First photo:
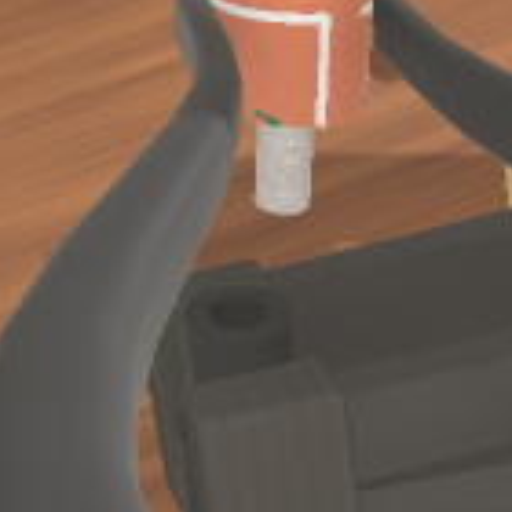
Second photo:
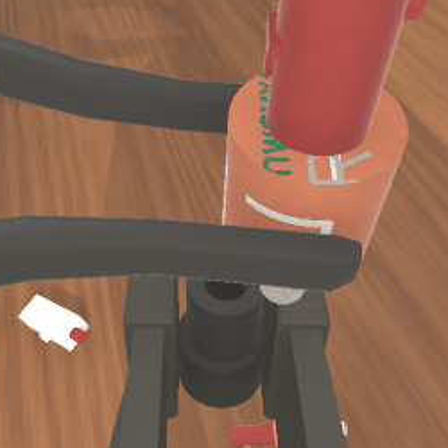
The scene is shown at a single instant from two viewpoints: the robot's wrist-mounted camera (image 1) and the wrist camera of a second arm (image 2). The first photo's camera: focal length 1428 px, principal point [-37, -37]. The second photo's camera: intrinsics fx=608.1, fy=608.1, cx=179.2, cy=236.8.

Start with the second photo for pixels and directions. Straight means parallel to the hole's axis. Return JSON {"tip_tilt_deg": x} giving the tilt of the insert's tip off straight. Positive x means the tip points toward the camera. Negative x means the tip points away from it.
{"tip_tilt_deg": -5}

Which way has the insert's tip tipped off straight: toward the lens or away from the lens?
Away from the lens, by 5°.

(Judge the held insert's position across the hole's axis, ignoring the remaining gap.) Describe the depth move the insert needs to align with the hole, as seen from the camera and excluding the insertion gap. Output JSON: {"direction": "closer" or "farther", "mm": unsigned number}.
{"direction": "farther", "mm": 5.9}

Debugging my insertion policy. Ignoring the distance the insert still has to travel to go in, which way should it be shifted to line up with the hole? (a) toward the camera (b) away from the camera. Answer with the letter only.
b

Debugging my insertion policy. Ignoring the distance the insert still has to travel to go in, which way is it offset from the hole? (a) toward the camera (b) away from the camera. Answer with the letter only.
a

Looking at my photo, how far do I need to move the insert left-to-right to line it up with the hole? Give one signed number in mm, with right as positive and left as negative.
-7.3 mm
